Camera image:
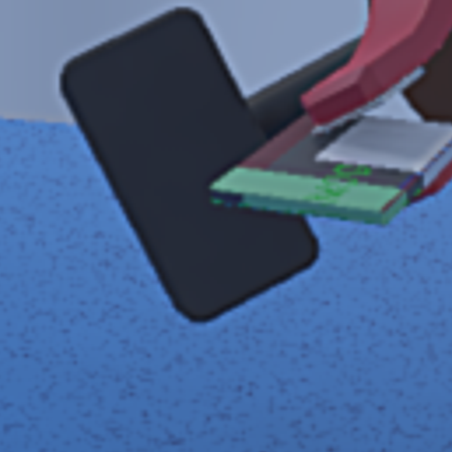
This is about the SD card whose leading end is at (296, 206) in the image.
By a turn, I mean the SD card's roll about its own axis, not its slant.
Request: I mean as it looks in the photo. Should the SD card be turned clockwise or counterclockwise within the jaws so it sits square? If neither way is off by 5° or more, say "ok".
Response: Counterclockwise
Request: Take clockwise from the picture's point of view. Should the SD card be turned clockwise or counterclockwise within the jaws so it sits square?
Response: Counterclockwise
